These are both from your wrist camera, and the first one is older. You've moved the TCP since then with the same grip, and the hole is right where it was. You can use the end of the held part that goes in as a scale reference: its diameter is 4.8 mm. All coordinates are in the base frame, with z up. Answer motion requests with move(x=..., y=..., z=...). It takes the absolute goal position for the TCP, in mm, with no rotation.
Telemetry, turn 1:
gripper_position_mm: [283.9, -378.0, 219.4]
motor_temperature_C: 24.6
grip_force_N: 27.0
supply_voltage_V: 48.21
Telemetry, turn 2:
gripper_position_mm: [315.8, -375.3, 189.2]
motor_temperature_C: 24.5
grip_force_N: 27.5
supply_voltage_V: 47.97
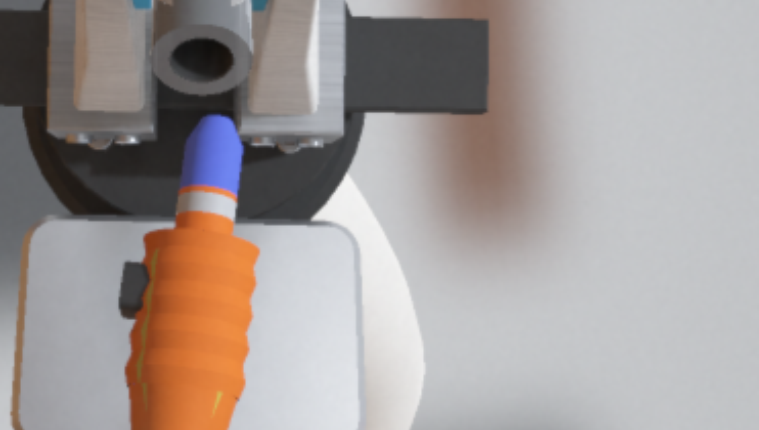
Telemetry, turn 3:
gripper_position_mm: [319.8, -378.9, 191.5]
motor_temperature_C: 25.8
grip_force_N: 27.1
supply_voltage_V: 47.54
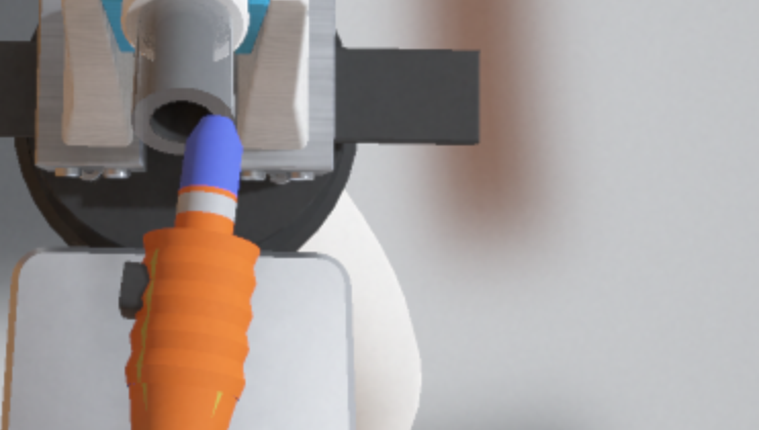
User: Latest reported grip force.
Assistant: 27.1 N
